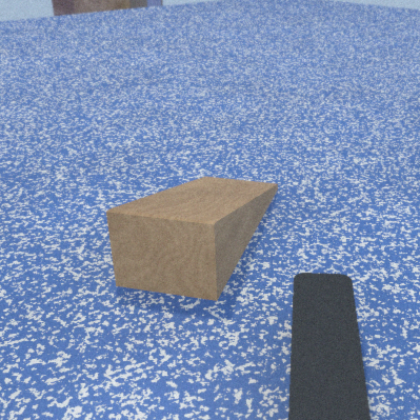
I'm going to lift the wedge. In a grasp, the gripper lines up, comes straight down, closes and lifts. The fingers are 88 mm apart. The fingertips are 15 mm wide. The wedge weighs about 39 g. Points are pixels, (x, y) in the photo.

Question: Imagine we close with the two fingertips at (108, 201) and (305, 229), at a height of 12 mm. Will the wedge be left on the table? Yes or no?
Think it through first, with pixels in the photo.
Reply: Way in: clear.
The fingers overlap it by 10 mm from their tips.
Width at the pads: 39 mm
Once gripped, the pads press on it head-on.
Weight: about 39 g
Center of mass: (198, 222), 4 mm horizontally from the middle of where it's gripped
The pads can hold that.
Answer: No
